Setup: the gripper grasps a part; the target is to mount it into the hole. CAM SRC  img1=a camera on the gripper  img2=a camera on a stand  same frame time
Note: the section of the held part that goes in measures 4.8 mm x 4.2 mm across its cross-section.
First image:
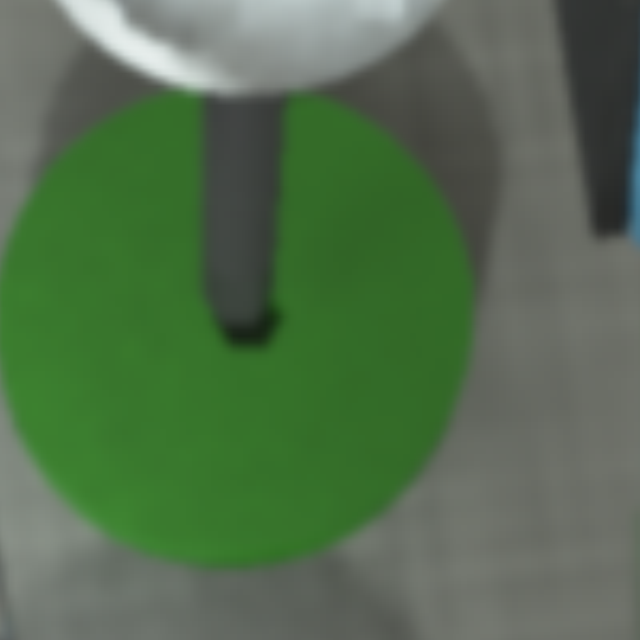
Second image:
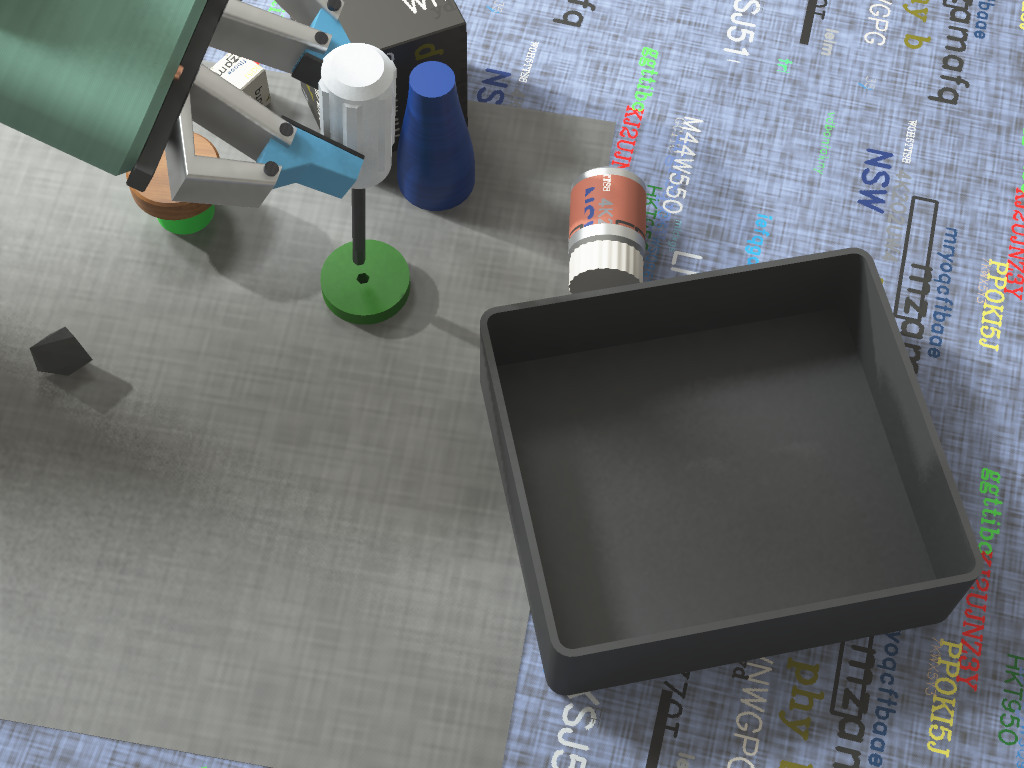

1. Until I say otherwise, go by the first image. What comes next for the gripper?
Swing the part's top 4° toward the bottom of the picture, pivoting on its bottom. Turn it 2° clockwise, as seen from its top. Move the part 0.8 mm to the right and 1.1 mm toward the top of the picture. Then push it straight in.
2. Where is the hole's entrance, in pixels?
(248, 316)
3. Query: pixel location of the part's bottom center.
(237, 294)
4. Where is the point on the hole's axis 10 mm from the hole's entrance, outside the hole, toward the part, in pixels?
(250, 280)
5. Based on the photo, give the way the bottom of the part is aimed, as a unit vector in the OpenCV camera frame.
[-0.11, 0.44, 0.89]
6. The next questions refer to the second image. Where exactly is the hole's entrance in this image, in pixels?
(363, 278)
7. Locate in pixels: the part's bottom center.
(359, 260)
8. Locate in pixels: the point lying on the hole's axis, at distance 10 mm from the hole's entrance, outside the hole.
(361, 264)
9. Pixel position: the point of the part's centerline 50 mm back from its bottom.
(358, 184)
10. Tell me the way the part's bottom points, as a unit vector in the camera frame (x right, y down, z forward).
[-0.08, 0.45, 0.89]
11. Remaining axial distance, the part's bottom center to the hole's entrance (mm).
10.5 mm
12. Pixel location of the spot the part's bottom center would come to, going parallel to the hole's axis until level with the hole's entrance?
(361, 275)
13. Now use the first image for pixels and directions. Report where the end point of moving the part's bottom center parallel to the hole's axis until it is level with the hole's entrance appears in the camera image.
(235, 332)
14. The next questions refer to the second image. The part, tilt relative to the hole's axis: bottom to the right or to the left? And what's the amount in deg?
Left, 3°
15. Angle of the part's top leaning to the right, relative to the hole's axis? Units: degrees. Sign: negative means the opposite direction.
3
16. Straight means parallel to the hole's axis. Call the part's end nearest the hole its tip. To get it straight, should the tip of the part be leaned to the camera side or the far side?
Lean it 2° to the camera side.
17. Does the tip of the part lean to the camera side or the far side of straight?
It leans to the far side, by 2°.
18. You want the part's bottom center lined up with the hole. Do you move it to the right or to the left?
Right
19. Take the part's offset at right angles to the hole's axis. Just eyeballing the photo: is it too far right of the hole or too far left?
It's too far left.
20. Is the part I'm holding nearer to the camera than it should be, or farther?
It's farther than it should be.
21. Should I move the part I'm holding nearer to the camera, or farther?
I should move it nearer.
